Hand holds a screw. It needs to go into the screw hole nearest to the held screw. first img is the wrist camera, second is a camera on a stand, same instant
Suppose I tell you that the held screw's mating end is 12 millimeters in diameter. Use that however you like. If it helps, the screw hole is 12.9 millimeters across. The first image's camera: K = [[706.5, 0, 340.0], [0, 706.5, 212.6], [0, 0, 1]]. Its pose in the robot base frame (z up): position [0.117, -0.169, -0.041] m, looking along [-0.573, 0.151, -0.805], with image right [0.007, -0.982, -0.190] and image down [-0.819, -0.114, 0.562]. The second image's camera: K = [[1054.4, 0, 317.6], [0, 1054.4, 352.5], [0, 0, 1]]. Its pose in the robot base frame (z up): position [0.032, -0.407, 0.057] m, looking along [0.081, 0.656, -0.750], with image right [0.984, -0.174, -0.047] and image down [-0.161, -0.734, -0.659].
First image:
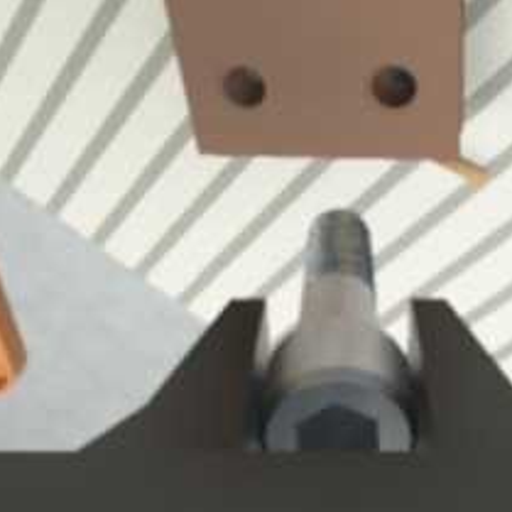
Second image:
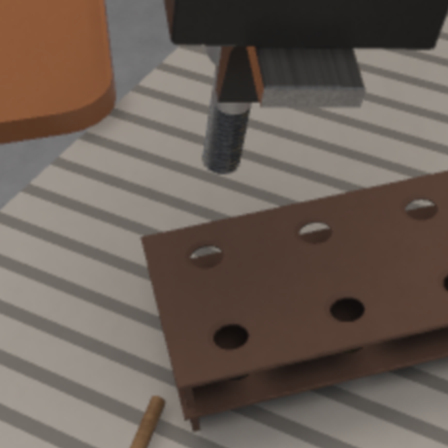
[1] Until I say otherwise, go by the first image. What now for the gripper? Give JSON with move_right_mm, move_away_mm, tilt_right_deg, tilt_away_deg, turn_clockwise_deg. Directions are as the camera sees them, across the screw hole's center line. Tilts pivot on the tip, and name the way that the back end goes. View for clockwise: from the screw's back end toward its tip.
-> {"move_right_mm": 1.6, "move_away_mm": 5.2, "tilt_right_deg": -7, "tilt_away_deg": 14, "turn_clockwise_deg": 0}

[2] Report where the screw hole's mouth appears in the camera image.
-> (393, 88)

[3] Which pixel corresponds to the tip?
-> (339, 236)

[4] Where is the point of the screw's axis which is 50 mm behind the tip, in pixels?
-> (338, 412)

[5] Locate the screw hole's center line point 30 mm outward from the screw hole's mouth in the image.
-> (377, 140)

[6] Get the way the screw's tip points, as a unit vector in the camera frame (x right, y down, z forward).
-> [0.00, -0.39, 0.92]

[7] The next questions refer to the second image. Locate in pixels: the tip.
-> (220, 161)

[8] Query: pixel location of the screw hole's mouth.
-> (230, 335)

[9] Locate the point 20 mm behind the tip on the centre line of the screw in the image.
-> (228, 113)

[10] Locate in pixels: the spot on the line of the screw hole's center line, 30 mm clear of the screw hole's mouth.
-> (221, 275)

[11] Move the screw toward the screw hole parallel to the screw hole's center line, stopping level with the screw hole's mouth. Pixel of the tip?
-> (245, 331)

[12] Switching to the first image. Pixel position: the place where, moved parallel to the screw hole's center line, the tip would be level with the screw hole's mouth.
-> (393, 70)
